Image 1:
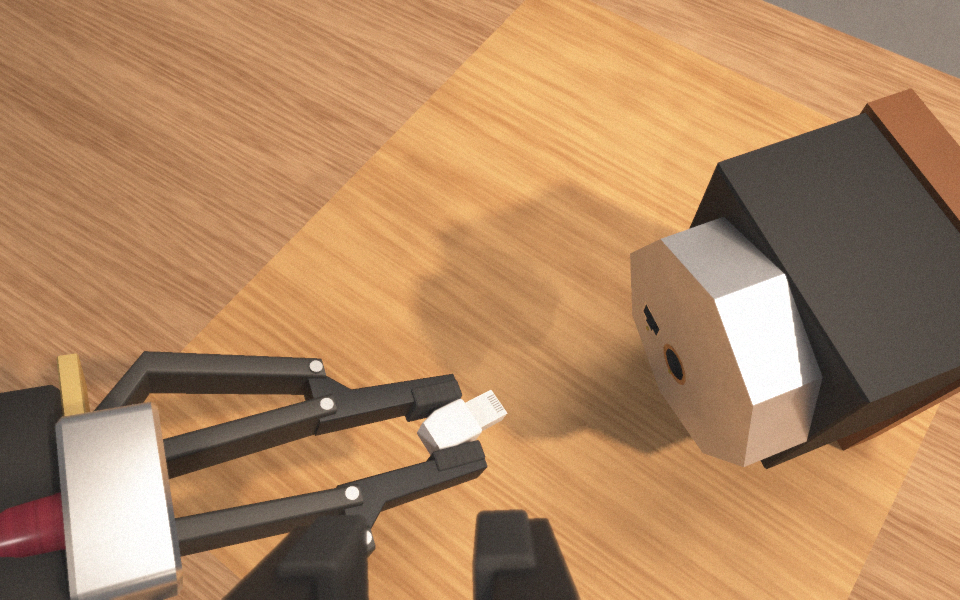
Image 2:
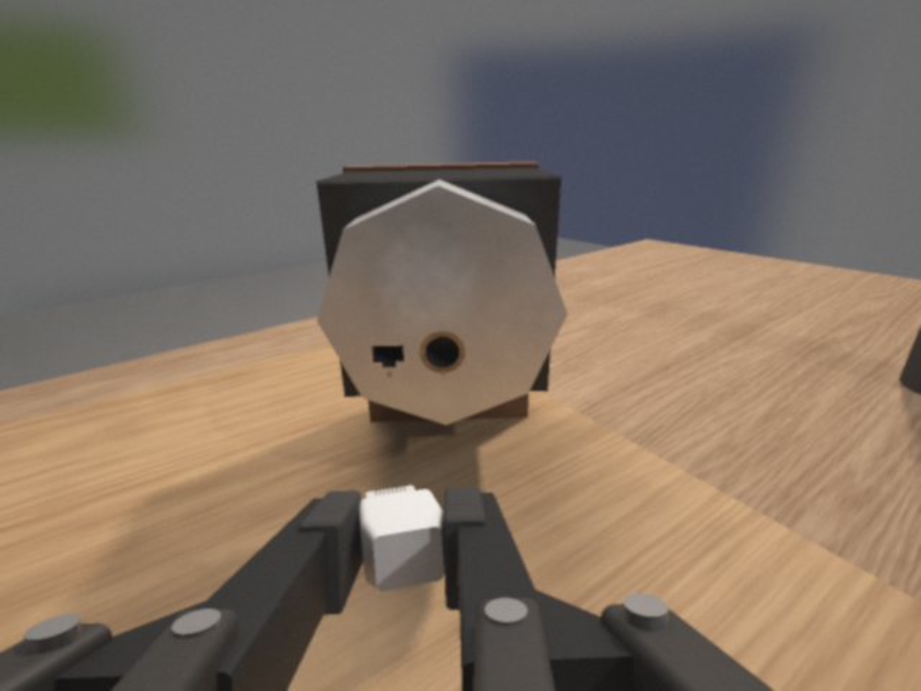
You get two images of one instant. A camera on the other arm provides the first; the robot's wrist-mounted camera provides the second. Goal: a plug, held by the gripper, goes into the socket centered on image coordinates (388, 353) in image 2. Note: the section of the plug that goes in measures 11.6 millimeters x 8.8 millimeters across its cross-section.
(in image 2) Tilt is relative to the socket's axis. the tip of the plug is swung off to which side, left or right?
left
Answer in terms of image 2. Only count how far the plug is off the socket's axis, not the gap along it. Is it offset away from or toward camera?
Away
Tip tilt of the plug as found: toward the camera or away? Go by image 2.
As found, the tip is tilted 26° away from the camera.
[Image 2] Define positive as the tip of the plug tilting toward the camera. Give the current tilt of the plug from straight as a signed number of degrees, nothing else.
-26
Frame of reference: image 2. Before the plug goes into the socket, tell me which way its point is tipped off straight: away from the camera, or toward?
Away
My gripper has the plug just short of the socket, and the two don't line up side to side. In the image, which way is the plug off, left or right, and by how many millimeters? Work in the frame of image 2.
Right, 10.0 mm
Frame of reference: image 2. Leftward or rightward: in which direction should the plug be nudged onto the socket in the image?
Leftward
